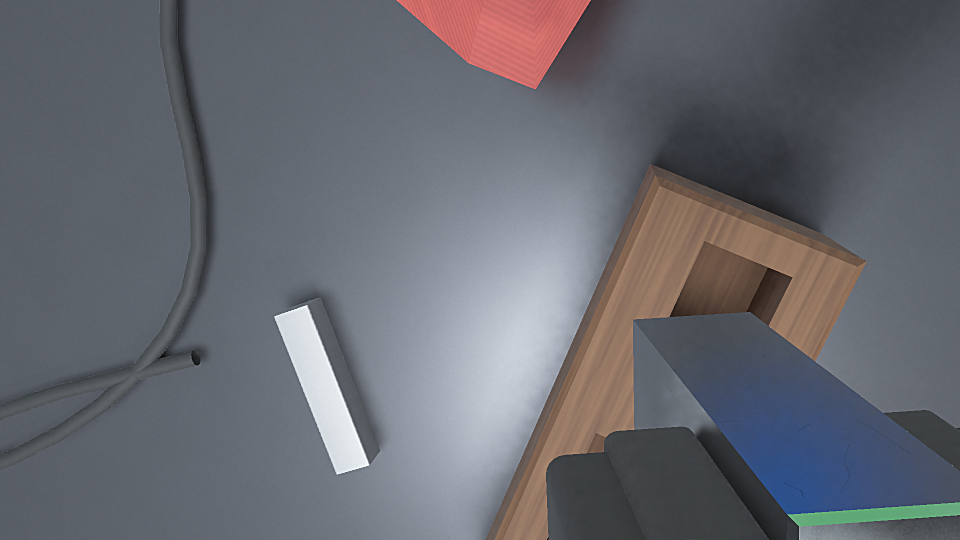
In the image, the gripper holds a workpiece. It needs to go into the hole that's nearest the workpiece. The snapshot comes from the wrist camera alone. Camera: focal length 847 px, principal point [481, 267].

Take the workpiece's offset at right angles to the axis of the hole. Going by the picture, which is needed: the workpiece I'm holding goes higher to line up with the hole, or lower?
lower
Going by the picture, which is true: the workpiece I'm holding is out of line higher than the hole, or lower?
higher
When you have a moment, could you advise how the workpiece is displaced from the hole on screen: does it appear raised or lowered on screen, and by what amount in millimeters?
Raised, 5 mm
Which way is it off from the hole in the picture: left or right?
Left
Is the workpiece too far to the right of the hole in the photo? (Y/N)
N
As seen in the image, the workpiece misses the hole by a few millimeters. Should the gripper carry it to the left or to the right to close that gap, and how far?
To the right, 12 mm
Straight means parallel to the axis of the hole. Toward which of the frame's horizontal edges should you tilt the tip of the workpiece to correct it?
Toward the bottom edge
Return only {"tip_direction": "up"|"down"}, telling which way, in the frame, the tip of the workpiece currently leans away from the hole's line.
{"tip_direction": "up"}
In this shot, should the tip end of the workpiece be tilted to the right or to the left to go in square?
It should be tilted to the right.
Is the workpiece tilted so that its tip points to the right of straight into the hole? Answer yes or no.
no
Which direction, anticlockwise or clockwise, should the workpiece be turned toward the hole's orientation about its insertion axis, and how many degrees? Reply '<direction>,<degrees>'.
clockwise,24
